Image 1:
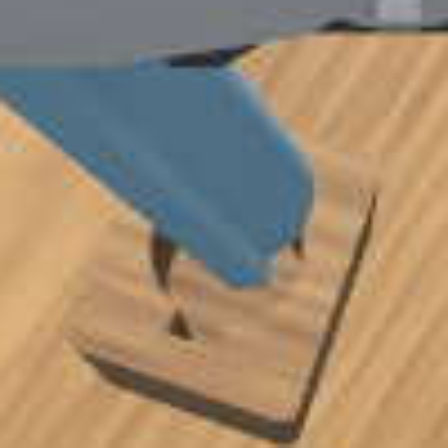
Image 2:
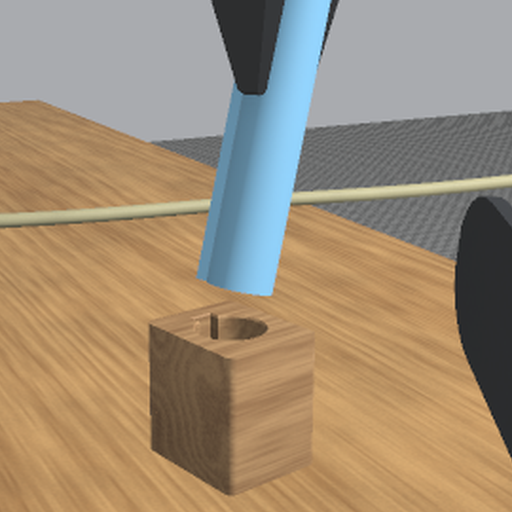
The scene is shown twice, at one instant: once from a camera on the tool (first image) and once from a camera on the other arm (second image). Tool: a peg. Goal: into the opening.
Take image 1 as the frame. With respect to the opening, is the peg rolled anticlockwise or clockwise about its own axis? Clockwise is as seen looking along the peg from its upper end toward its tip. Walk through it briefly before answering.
Across its tip, its midline runs from [175, 207] to [313, 182]
Matched to the opening, that would run from [179, 176] to [309, 213]
So it's rolled about 26° anticlockwise
Answer: Anticlockwise
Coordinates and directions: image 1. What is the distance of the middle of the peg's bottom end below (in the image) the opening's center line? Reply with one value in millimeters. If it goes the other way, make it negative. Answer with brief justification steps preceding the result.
Tip at [243, 194], opening at [227, 249]
Gap along the axis ≈ 10.4 mm
Pushed straight in, it lands at [247, 217]
Its miss has a component of 31.3 px toward the top of the picture
Scale that way ≈ 9.36 px/mm
Offset = 31.3 / 9.36 = 3.3 mm
Answer: -3.3
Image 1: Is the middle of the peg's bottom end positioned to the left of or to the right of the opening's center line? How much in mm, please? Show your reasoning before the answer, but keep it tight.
Tip at [243, 194], opening at [227, 249]
Gap along the axis ≈ 10.4 mm
Pushed straight in, it lands at [247, 217]
Its miss has a component of 20.2 px to the right
Scale that way ≈ 9.52 px/mm
Offset = 20.2 / 9.52 = 2.1 mm
Answer: 2.1 mm right
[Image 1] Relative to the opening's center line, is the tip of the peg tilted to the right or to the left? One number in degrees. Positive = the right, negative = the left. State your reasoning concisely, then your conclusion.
Tip at [243, 194]
30 mm back along its center line: [139, 87]
If it were straight, that would be at [229, 109]
The difference has a component of 91.3 px to the left
At about 12.21 px/mm, that's 91.3 / 12.21 = 7.5 mm
Its upper end leans asin(7.5 / 30) = 14° that way, so its tip points to the right
Answer: +14
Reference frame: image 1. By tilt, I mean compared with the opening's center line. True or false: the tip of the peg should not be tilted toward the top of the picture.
False
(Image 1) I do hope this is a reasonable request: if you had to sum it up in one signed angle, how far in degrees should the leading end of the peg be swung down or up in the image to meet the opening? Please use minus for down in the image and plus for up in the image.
+4°
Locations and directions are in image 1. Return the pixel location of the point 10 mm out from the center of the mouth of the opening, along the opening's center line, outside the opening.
[222, 228]
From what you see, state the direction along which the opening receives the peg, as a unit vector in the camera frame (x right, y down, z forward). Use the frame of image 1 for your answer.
[0.00, 0.30, 0.95]
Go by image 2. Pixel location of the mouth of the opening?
[230, 327]
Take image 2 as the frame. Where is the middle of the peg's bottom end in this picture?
[239, 287]
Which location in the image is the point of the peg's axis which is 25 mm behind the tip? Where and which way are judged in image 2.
[261, 174]
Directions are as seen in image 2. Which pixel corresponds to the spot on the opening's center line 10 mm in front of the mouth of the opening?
[230, 284]
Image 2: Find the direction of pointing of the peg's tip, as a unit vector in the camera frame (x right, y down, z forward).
[-0.18, 0.98, 0.09]
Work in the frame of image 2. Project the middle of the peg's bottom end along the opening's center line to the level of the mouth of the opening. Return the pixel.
[238, 332]
